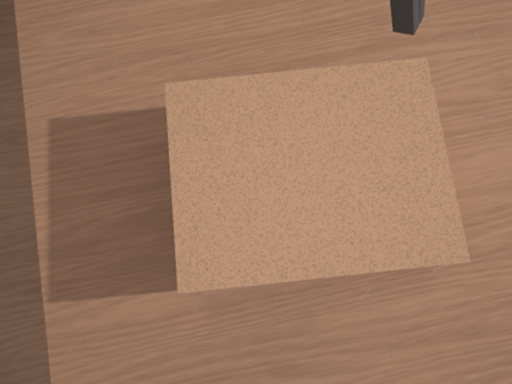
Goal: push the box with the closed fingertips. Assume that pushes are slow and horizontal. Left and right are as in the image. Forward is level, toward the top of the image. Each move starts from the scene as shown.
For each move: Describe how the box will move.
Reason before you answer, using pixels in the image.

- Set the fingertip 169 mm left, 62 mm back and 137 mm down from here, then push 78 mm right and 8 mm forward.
Center of mass: (304, 178)
Path: (135, 201) to (233, 191)
The line of the push goes through the center of mass.
That leaves almost no lever to turn it.
Answer: It slides along with almost no turn.

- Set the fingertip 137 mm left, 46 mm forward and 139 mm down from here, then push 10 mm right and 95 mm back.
Center of mass: (304, 178)
Path: (181, 78) to (189, 186)
Looking along the push, its line passes 90 mm right of the center of mass.
Pushing on the right turns it counterclockwise.
Answer: It slides, and turns counterclockwise by about 25° (seen from above).

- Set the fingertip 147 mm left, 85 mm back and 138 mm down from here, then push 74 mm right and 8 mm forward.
Center of mass: (304, 178)
Path: (162, 231) to (256, 221)
Looking along the push, its line passes 26 mm right of the center of mass.
Pushing on the right turns it counterclockwise.
Answer: It slides, and turns counterclockwise by about 10° (seen from above).

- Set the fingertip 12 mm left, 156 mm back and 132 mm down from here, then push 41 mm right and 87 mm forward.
Center of mass: (304, 178)
Path: (340, 326) to (387, 208)
Looking along the push, its line passes 68 mm right of the center of mass.
Pushing on the right turns it counterclockwise.
Answer: It slides, and turns counterclockwise by about 35° (seen from above).

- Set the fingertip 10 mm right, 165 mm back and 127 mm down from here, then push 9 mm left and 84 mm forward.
Center of mass: (304, 178)
Path: (371, 340) to (353, 224)
Looking along the push, its line passes 34 mm right of the center of mass.
Pushing on the right turns it counterclockwise.
Answer: It slides, and turns counterclockwise by about 20° (seen from above).
